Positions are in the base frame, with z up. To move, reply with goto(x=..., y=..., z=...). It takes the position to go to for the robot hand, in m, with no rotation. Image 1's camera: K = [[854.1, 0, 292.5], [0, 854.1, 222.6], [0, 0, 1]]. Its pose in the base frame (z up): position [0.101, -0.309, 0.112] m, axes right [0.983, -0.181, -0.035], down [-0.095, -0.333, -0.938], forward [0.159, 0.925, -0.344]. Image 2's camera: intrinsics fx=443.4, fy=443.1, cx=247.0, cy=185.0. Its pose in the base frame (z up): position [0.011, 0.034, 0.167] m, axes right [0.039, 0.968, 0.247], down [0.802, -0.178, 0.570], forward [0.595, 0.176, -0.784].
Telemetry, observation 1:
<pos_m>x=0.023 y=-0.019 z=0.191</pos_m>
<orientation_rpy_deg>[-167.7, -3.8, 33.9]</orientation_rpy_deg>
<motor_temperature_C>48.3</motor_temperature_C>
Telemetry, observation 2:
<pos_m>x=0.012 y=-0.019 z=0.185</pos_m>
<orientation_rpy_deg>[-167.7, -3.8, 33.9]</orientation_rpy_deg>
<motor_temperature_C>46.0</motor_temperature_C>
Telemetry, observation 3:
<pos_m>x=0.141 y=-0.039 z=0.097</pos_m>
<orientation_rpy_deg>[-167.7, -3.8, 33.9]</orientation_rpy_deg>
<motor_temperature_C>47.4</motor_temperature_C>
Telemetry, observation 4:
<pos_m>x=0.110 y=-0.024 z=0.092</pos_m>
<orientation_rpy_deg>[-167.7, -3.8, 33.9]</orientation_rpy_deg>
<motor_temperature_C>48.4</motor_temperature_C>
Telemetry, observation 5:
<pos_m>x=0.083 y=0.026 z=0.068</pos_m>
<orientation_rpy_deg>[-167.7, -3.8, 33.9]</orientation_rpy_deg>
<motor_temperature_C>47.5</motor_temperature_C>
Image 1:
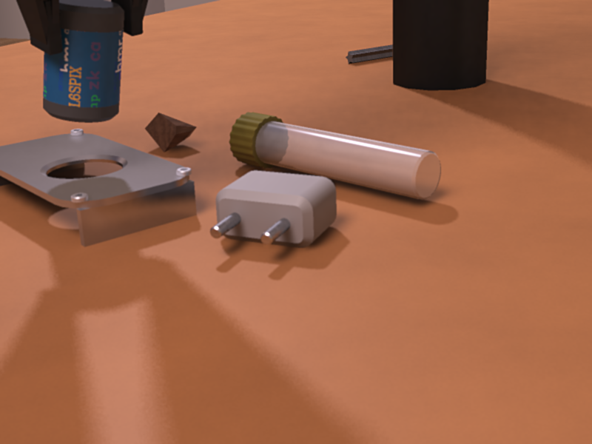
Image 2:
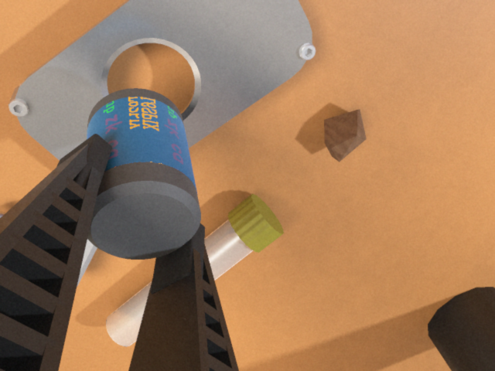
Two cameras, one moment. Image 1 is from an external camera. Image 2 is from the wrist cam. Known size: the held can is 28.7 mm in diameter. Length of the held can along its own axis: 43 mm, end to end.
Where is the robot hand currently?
x=0.083 y=0.026 z=0.068
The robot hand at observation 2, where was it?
x=0.012 y=-0.019 z=0.185
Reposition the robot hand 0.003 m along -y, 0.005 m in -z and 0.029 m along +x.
goto(x=0.112, y=0.023, z=0.063)
